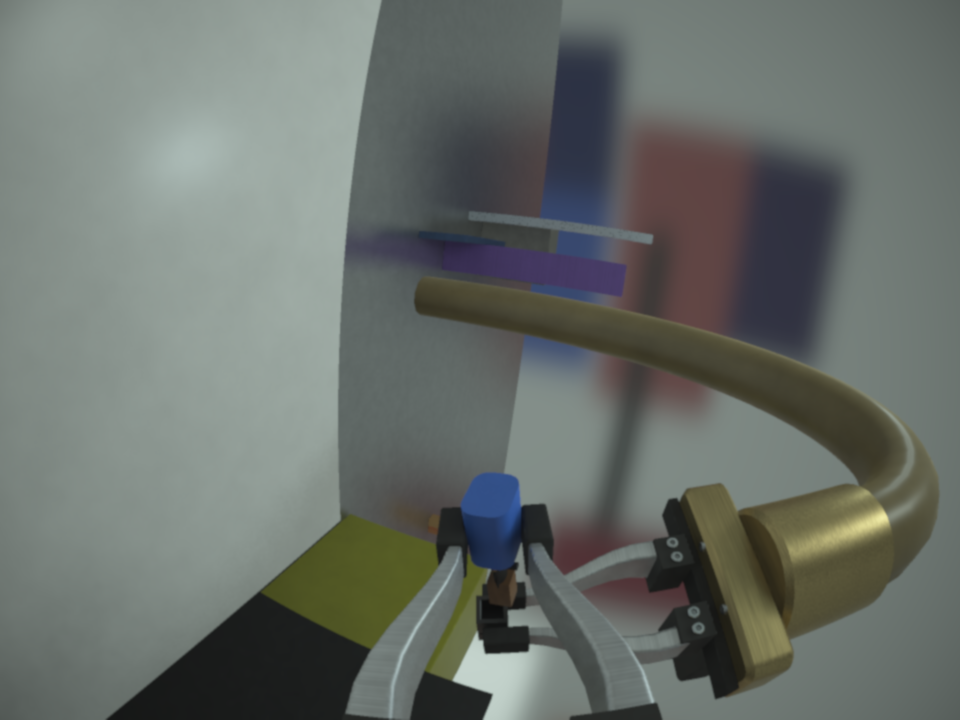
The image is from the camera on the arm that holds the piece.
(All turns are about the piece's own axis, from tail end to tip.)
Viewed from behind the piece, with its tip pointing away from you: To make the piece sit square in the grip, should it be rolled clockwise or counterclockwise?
Counterclockwise

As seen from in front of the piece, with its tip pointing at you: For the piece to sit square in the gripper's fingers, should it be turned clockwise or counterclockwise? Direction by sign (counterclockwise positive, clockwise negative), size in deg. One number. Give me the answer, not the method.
-18
